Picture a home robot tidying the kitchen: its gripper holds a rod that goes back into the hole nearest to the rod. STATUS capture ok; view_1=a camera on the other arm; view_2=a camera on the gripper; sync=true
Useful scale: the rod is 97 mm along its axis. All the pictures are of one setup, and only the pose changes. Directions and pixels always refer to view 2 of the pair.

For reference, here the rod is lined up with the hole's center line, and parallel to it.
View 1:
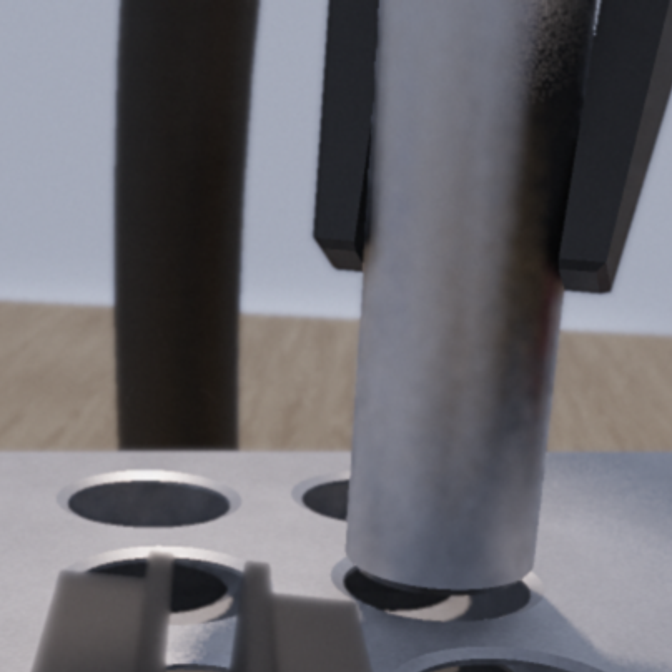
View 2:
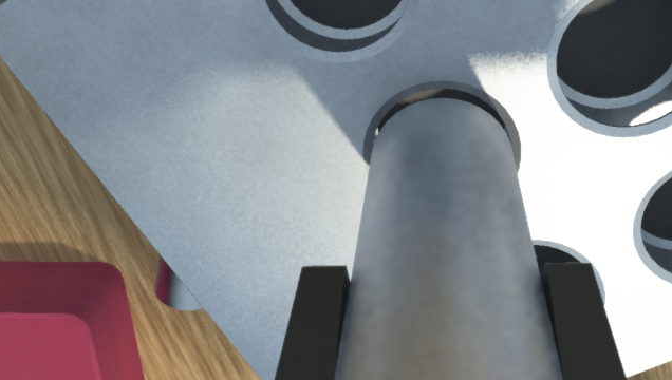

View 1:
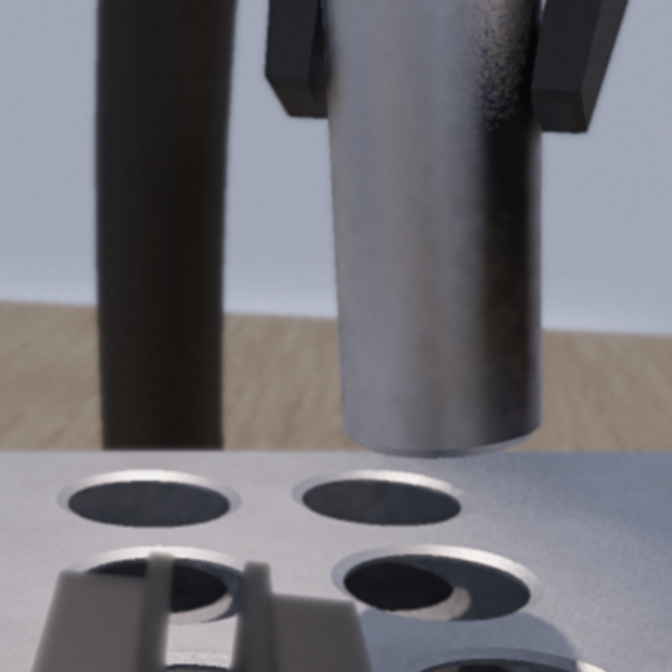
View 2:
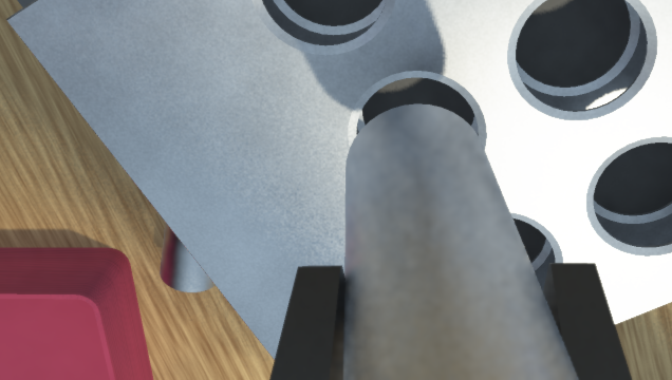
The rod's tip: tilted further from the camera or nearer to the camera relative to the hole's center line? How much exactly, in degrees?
1.8° further
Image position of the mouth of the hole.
[417, 136]
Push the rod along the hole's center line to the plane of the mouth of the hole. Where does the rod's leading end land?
[417, 120]
